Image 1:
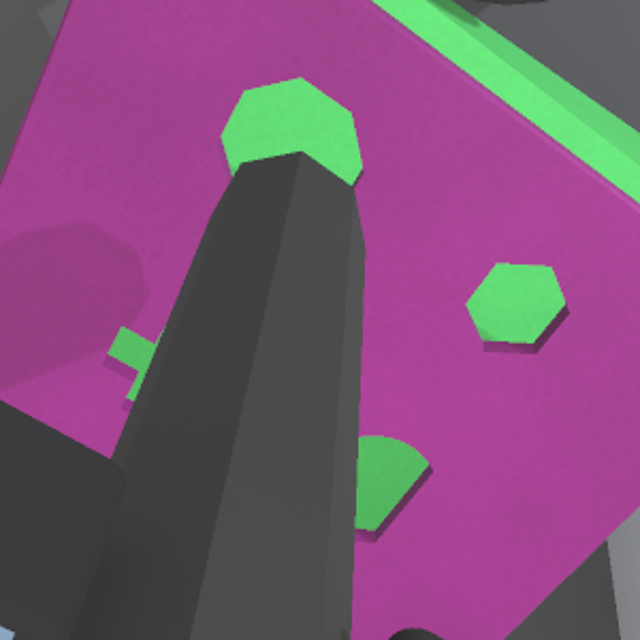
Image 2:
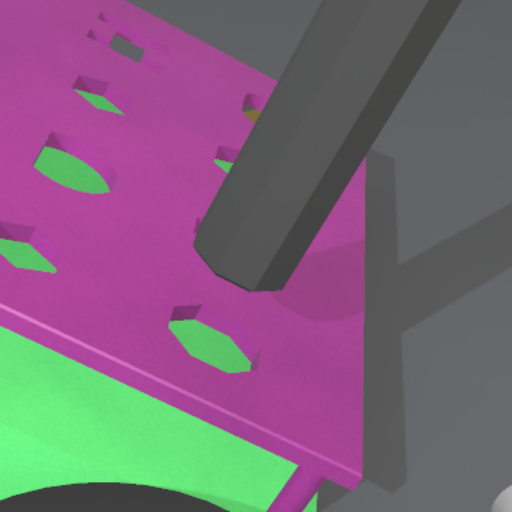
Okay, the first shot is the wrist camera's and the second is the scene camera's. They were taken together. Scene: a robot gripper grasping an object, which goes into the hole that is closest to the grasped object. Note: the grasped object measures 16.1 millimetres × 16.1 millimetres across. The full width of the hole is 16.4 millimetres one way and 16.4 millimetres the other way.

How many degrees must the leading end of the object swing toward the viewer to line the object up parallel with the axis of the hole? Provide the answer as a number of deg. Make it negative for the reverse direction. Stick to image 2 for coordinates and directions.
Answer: 1
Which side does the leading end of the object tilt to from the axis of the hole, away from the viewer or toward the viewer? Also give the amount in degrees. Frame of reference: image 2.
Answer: 1° away
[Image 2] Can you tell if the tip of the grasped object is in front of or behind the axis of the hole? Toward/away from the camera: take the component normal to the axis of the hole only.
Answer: Behind
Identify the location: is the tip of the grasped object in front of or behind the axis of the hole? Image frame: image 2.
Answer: Behind
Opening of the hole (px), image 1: (290, 158)
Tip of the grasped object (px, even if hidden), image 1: (289, 229)
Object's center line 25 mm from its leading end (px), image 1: (269, 322)
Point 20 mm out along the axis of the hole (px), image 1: (274, 215)
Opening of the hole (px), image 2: (215, 337)
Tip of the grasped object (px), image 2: (237, 262)
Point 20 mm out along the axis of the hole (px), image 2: (271, 243)
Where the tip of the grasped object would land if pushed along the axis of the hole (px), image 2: (202, 322)
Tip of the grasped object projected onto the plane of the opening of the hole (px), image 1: (298, 191)
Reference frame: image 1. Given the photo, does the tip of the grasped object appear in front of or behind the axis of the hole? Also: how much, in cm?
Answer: 0.34 cm behind
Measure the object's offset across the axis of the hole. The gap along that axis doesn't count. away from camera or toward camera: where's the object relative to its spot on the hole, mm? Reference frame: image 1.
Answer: away from camera, 3.4 mm
